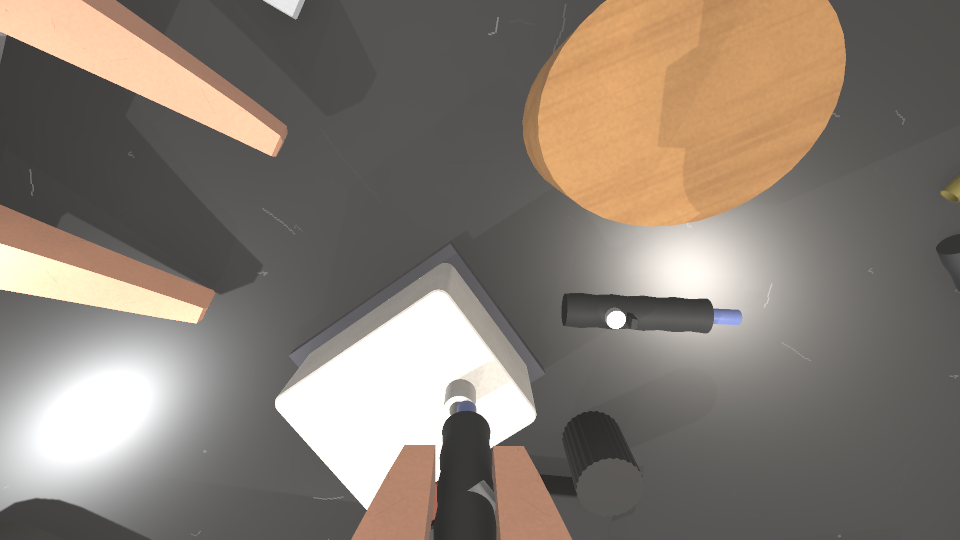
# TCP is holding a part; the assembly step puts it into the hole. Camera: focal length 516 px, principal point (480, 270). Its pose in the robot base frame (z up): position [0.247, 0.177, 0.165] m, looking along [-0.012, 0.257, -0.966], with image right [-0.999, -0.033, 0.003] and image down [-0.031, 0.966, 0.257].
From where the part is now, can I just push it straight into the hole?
Not yet. Move the part 1.7 mm to the left and 1.6 mm away from the viewer. Then push it straight in.

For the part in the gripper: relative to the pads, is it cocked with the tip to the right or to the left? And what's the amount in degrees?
0°

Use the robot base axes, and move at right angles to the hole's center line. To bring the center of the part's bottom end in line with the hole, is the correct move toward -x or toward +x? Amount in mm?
+x, 1.7 mm

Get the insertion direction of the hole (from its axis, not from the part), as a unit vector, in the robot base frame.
[0.00, 0.00, -1.00]

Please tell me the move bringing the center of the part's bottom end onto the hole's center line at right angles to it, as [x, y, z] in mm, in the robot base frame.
[1.7, 1.6, 0.0]

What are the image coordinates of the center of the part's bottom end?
(466, 408)

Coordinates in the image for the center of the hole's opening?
(459, 410)

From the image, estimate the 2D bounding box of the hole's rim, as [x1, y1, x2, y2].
[449, 401, 469, 419]

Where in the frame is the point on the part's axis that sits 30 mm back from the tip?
(465, 493)

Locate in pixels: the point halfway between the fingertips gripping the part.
(463, 465)

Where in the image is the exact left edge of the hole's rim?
(449, 410)

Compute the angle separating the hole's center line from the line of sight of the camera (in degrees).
30°

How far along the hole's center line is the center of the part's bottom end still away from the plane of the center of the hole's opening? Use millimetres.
1.8 mm

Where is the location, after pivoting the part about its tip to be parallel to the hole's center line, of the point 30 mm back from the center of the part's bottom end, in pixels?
(462, 493)

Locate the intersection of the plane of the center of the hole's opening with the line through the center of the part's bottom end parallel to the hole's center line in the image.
(466, 405)

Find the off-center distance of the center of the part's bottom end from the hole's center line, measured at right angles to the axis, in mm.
2.3 mm
